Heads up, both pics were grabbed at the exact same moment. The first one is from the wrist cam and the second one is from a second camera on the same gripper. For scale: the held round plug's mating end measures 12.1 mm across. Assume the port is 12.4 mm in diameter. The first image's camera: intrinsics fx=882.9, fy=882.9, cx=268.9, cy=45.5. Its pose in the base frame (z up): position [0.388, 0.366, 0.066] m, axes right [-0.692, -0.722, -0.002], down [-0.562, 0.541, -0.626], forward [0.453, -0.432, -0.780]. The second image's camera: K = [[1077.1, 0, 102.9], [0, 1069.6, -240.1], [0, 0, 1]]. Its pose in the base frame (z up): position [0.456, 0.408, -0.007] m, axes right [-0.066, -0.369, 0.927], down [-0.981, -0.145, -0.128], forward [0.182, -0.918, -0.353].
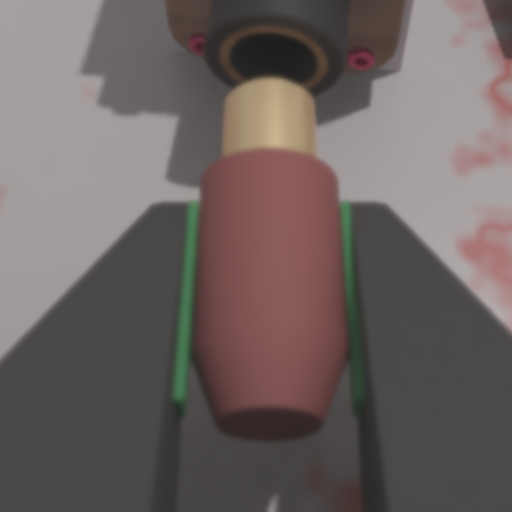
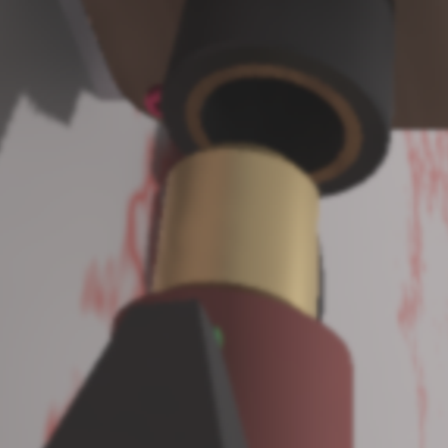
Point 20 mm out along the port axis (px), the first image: (254, 189)
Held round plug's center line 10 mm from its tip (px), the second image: (234, 294)

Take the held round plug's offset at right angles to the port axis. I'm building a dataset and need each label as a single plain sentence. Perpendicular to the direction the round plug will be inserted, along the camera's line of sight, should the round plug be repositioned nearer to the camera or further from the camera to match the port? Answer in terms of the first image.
It should be repositioned nearer to the camera.

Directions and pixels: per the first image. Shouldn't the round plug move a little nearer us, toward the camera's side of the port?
Yes
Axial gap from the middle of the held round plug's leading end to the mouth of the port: 4.7 mm
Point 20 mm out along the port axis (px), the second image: (238, 355)
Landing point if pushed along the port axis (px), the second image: (251, 127)

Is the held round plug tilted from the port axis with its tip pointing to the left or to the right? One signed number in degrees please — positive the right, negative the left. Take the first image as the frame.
-7

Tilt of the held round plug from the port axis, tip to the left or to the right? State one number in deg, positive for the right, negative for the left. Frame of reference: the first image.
-7
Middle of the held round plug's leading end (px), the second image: (243, 173)
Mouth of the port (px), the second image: (271, 127)

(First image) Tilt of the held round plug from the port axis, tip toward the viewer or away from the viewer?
Away

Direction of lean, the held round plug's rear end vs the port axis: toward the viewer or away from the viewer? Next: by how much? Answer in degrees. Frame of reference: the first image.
3 deg toward
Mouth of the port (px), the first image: (273, 61)
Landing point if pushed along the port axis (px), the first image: (273, 69)
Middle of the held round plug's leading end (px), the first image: (269, 96)
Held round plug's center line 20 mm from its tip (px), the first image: (269, 229)

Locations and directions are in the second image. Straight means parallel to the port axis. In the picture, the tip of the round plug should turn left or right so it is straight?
right
